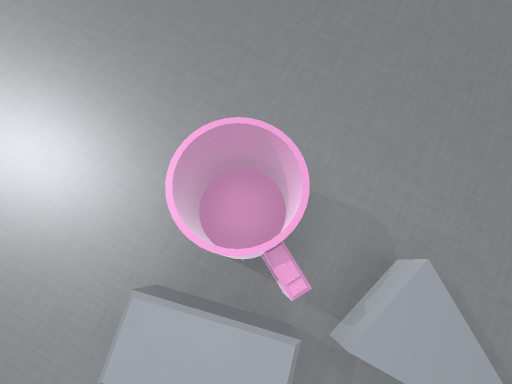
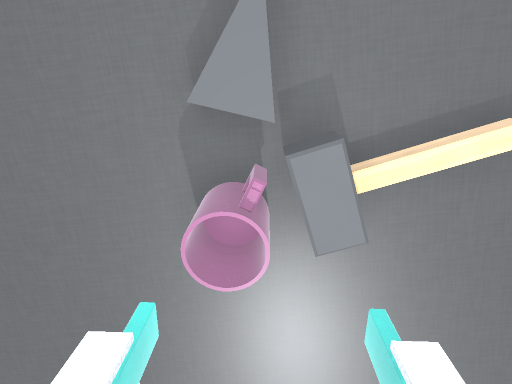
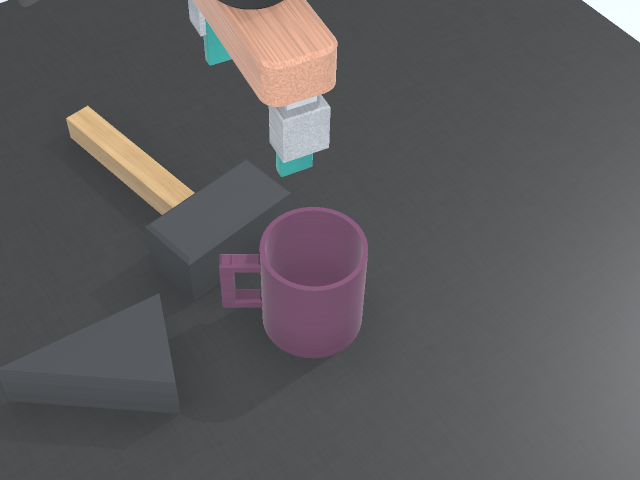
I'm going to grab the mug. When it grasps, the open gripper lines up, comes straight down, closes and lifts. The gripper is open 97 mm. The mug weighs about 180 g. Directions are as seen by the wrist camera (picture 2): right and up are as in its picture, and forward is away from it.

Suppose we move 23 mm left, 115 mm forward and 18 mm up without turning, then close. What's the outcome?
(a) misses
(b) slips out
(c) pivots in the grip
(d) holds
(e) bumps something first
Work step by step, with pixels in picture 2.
Open fingertips: [172, 243] and [290, 246]
Their height above the table: 74 mm
Way in: clear.
The fingers overlap it by 6 mm from their tips.
Width at the pads: 71 mm
Once gripped, the pads press on it head-on.
Weight: about 180 g
Center of mass: [233, 223], 2 mm horizontally from the middle of where it's gripped
The pads can hold that.
Answer: d
